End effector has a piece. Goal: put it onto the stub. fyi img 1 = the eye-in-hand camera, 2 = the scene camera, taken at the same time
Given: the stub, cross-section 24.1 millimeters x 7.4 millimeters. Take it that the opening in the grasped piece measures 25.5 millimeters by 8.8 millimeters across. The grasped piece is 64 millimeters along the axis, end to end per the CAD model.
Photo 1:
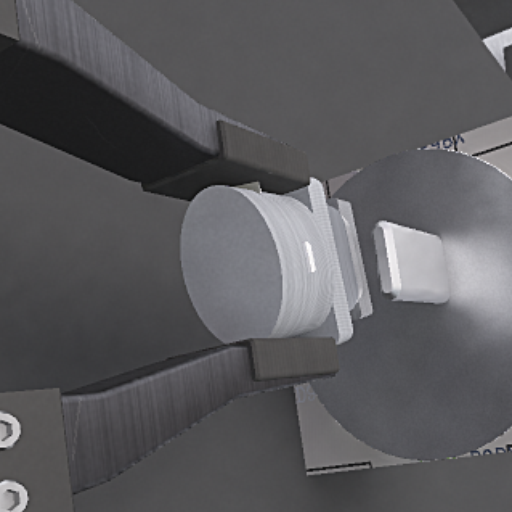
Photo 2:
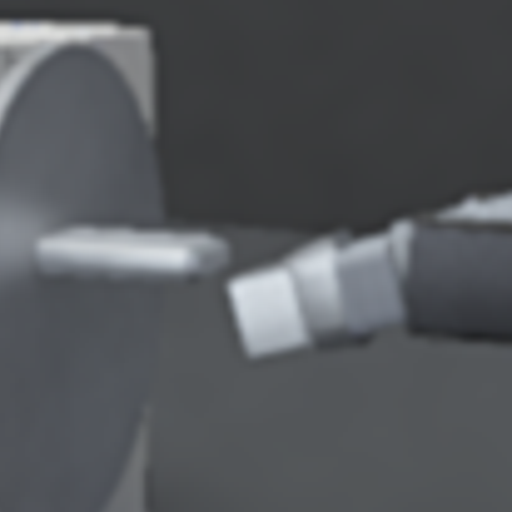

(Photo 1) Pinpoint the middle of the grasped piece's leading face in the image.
[335, 263]
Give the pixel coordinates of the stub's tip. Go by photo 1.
[382, 259]
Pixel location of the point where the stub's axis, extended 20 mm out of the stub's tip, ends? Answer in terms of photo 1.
[342, 252]
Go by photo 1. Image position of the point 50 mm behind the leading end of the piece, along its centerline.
[262, 266]
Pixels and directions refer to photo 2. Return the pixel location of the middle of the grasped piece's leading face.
[254, 313]
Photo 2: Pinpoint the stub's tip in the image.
[212, 260]
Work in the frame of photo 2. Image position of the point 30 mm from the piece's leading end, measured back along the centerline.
[392, 278]
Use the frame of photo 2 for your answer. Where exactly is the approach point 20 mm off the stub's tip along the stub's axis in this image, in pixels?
[303, 267]
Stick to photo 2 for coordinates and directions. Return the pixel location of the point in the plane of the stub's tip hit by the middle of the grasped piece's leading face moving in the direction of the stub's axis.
[211, 310]
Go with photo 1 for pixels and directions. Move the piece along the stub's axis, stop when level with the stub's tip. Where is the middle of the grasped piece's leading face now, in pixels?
[354, 266]
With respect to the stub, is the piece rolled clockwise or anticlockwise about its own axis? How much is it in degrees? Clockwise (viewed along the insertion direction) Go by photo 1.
Clockwise, 1°
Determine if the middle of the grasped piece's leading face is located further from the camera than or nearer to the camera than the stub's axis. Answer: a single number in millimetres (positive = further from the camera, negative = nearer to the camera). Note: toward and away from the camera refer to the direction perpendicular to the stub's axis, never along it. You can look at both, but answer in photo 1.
10
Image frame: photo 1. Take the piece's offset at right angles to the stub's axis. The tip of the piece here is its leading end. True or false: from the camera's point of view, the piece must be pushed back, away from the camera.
False
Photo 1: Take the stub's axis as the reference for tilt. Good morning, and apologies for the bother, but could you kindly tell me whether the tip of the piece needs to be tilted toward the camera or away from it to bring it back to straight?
Toward
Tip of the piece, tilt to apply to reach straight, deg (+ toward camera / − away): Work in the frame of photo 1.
19°
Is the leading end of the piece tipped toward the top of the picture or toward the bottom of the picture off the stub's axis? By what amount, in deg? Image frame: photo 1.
Up, 3°
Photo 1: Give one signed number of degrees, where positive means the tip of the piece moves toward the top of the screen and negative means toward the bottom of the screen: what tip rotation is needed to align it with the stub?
-3
